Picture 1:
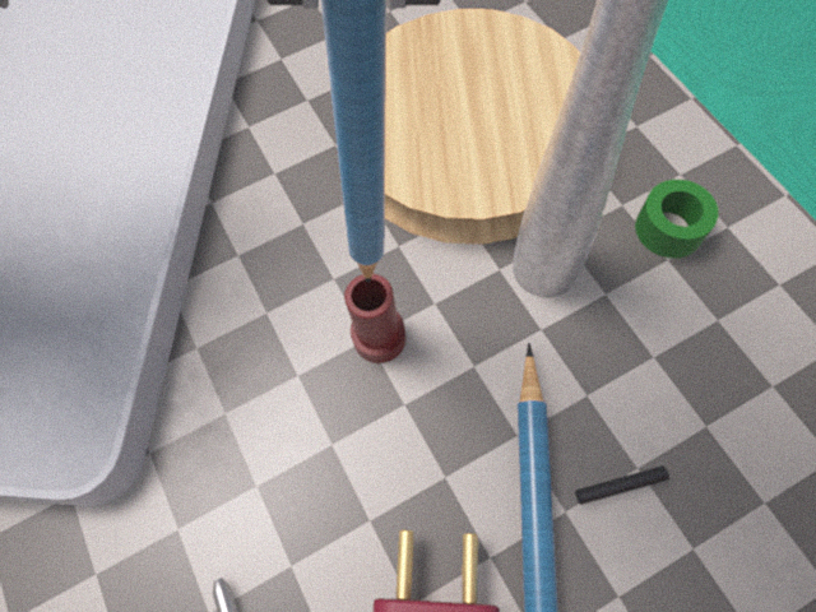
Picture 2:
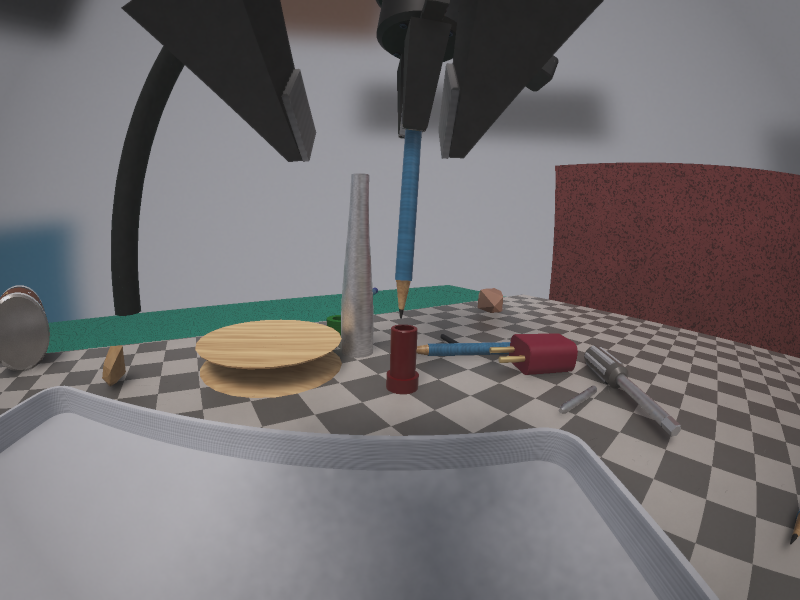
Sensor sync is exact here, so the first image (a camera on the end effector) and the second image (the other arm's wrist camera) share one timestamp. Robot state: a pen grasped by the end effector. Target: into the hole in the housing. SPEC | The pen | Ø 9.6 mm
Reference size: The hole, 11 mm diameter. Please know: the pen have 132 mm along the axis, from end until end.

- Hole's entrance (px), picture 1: [368, 294]
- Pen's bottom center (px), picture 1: [368, 280]
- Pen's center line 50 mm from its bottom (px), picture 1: [363, 192]
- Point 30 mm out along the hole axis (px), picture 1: [356, 246]
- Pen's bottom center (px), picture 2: [400, 318]
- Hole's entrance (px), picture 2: [404, 327]
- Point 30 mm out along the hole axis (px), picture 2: [406, 274]
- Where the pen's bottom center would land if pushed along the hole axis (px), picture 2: [400, 327]
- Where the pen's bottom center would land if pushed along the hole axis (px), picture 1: [370, 288]
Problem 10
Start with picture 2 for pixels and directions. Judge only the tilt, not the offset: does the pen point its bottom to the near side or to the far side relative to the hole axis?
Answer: Near side
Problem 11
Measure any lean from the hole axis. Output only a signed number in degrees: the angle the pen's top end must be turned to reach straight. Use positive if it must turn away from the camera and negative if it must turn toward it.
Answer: -5
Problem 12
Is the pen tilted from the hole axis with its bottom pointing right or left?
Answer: Left
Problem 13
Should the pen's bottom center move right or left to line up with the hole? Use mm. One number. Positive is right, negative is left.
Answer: 2.1
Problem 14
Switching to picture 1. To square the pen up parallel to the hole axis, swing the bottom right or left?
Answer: Right
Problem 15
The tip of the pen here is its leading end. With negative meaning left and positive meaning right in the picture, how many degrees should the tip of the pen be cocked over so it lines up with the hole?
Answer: 4°
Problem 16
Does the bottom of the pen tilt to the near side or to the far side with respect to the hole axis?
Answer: Far side
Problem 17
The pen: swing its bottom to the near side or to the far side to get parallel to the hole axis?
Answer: Near side
